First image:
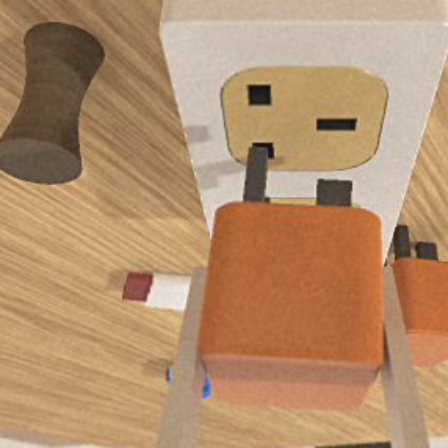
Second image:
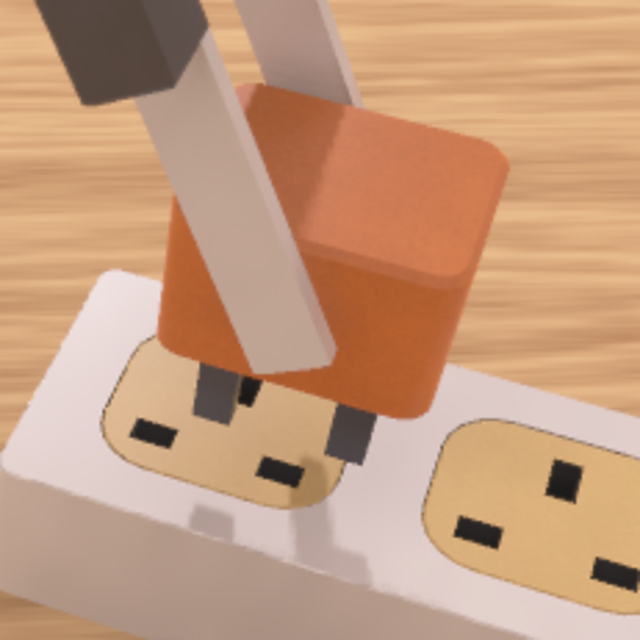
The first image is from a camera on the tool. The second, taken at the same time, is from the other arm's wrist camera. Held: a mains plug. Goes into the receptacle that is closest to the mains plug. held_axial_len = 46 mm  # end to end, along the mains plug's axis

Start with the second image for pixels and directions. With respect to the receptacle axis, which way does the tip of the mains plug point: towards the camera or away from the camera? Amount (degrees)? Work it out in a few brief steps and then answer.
If it were straight, the mains plug would be seen about 47° from end-on
It's seen about 43° from end-on
Its back end leans 47 - 43 = 4° towards the camera, so its tip points away from the camera
=> away, 4°
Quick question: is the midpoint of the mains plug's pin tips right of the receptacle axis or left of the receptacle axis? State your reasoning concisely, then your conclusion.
Tip at (295, 393), receptacle at (232, 415)
Gap along the axis ≈ 9.3 mm
Pushed straight in, it lands at (286, 432)
Its miss has a component of 55.7 px right
Scale that way ≈ 5.97 px/mm
Offset = 55.7 / 5.97 = 9.3 mm
=> right
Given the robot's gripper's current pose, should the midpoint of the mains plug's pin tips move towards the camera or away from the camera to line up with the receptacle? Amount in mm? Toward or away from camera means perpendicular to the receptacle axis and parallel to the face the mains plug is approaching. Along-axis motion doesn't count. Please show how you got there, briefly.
The second image: tip at (295, 393), receptacle at (232, 415)
The first image: tip at (301, 181), receptacle at (303, 124)
Let g be the gap along the axis, d the offset away from the second image's camera, and s the offset to the right in the second image
s ≈ 9.3 mm
In the second image it looks 5.4 mm out along the axis: 0.72 g + 0.7 d - 0.02 s = 5.4
In the first image it looks -0.5 mm across the axis (right is positive): 0.99 d + 0.11 s = -0.5
Solving: g = 9.3 mm, d = -1.5 mm
=> away, 1.5 mm
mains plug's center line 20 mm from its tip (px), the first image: (296, 261)
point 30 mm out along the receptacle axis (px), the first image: (304, 246)
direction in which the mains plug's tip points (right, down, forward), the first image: [0.06, -0.84, 0.54]
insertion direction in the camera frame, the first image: [0.00, -0.84, 0.54]
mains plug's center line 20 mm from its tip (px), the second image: (314, 305)
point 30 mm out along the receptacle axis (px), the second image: (259, 279)
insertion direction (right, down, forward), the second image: [-0.04, 0.64, 0.77]
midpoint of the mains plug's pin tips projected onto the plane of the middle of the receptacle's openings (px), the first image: (301, 147)
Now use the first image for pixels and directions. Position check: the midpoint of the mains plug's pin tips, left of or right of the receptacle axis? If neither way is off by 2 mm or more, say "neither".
neither
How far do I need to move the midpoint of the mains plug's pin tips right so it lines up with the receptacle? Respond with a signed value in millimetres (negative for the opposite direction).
0.5
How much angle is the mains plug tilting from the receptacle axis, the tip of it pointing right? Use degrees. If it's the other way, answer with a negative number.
4
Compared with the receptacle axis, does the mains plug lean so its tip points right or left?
right
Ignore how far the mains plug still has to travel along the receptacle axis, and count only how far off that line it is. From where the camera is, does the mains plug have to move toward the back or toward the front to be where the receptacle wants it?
front
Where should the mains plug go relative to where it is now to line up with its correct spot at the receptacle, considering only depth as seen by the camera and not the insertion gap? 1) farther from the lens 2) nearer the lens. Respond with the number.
2
